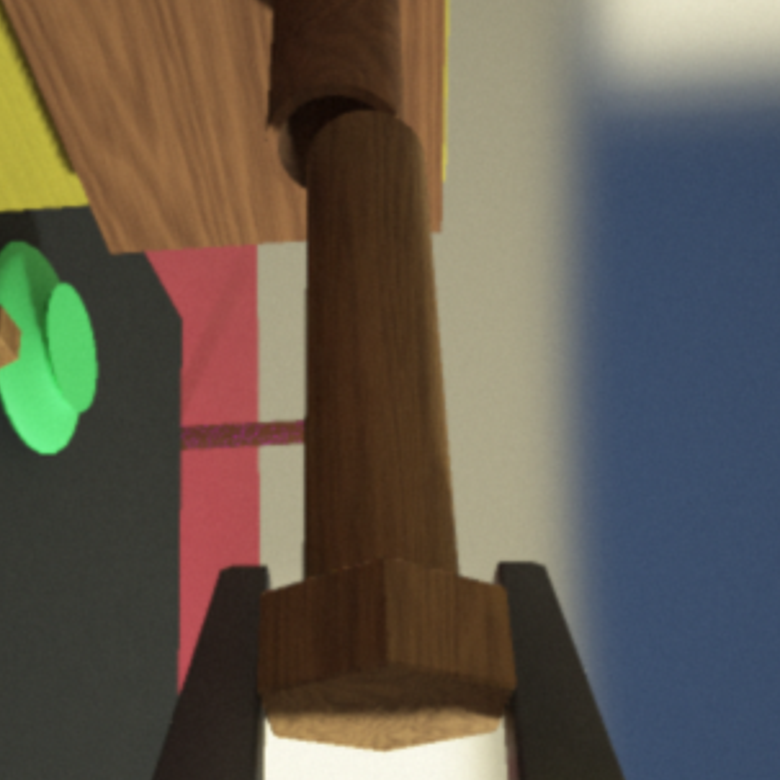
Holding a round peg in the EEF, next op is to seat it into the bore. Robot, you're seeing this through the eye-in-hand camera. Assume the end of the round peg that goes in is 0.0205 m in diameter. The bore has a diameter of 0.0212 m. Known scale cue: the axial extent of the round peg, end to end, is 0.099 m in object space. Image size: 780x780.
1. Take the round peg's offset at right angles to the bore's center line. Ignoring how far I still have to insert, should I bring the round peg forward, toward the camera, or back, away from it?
I should bring it back.
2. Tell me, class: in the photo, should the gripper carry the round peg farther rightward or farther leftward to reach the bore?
It should carry it farther leftward.
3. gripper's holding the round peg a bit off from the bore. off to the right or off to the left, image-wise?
to the right
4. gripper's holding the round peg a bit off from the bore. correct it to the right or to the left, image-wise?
to the left
